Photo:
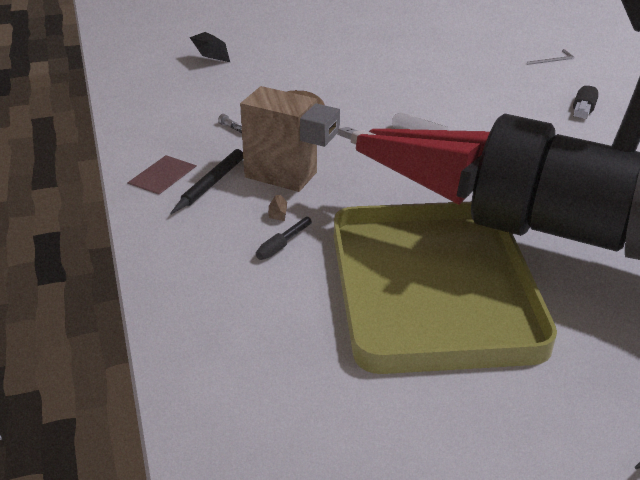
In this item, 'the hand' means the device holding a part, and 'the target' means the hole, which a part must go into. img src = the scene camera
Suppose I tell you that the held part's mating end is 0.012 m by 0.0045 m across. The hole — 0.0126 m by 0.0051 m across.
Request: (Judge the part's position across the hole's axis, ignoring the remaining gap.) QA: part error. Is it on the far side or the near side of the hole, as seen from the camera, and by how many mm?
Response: Near side, 14.2 mm
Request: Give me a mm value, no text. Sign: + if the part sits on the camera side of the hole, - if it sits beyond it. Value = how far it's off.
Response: 14.2
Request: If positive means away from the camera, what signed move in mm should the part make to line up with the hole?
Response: +14.2 mm
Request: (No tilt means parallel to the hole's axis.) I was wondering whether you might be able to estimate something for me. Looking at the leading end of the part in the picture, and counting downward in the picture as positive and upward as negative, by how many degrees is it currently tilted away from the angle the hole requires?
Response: -7°
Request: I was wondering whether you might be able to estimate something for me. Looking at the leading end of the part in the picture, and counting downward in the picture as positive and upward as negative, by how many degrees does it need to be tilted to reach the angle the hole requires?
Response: +7°
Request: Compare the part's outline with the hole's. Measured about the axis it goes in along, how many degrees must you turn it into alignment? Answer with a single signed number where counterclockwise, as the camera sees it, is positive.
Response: +17 degrees
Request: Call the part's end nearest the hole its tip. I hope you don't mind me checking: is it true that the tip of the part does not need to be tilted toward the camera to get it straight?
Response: No
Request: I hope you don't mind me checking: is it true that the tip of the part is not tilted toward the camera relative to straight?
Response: Yes
